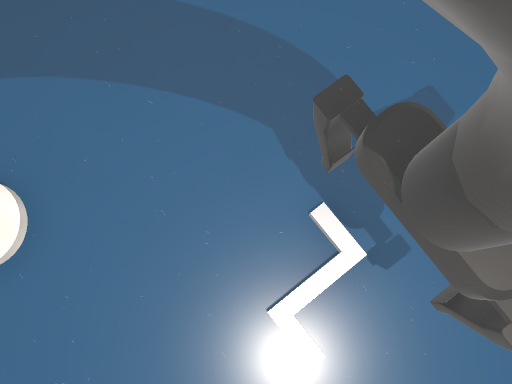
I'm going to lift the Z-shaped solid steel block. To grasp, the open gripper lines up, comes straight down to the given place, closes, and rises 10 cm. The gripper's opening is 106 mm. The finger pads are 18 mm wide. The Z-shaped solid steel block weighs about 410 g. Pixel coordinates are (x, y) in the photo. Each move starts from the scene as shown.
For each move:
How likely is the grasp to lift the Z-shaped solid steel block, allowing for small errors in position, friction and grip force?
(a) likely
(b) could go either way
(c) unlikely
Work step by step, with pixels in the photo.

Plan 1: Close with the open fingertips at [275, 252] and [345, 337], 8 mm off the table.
Way in: clear.
The fingers overlap it by 6 mm from their tips.
Width at the pads: 17 mm
Once gripped, the pads press on it head-on.
Weight: about 410 g
Center of mass: [317, 283], 12 mm horizontally from the middle of where it's gripped
The pads can hold that.
Answer: a

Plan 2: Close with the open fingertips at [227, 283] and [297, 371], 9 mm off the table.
Way in: clear.
Between the pads: nothing. They close 3 mm to the side of it.
Answer: c

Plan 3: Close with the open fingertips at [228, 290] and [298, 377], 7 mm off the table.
Way in: clear.
Between the pads: nothing. They close 5 mm to the side of it.
Answer: c

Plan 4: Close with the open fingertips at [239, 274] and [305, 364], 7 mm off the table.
Way in: a finger hits the Z-shaped solid steel block at [313, 359].
Answer: c

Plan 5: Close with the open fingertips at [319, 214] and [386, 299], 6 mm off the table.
Way in: a finger hits the Z-shaped solid steel block at [314, 217].
Answer: c
